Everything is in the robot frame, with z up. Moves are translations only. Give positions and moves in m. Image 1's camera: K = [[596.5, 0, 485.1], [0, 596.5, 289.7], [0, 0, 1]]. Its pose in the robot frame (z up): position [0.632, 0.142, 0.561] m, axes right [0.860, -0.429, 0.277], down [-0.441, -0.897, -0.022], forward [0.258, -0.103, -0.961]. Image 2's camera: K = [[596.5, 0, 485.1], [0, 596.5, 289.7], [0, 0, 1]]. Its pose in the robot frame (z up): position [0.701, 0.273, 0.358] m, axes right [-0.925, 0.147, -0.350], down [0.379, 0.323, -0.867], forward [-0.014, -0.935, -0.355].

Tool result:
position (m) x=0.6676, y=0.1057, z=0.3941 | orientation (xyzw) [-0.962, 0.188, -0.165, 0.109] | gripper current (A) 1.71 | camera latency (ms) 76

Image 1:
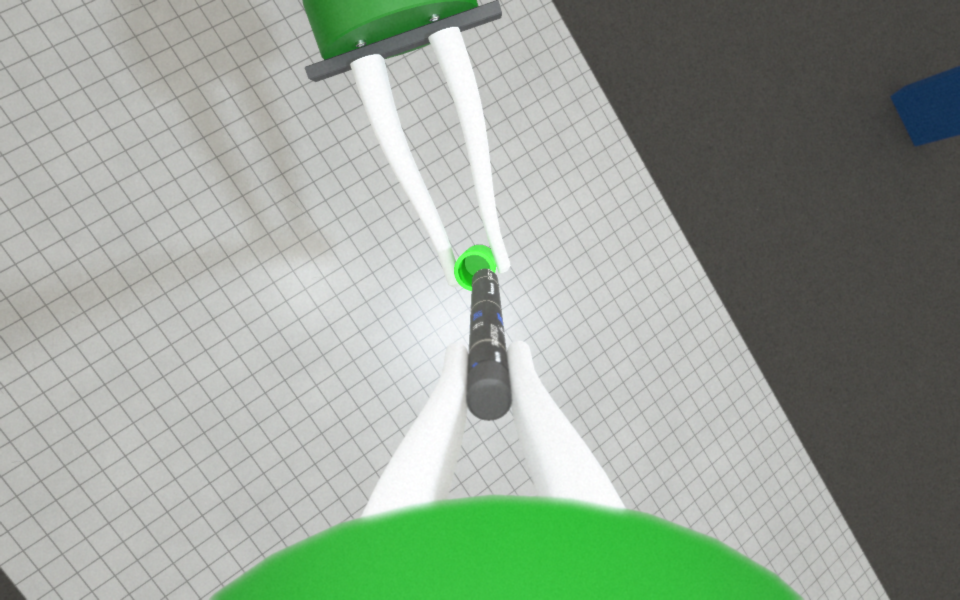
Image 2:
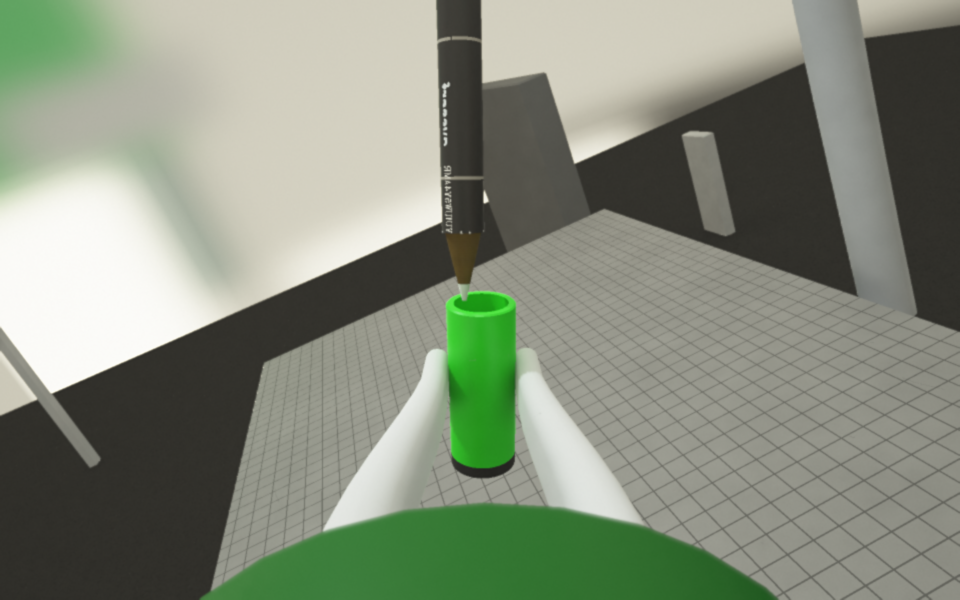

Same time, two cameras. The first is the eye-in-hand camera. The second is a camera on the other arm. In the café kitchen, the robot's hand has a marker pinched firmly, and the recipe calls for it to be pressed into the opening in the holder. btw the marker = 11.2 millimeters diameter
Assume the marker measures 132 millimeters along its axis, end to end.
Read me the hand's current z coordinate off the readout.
0.3941
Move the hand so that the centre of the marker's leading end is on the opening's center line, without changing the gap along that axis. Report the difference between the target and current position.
x=-0.0040, y=0.0020, z=-0.0015
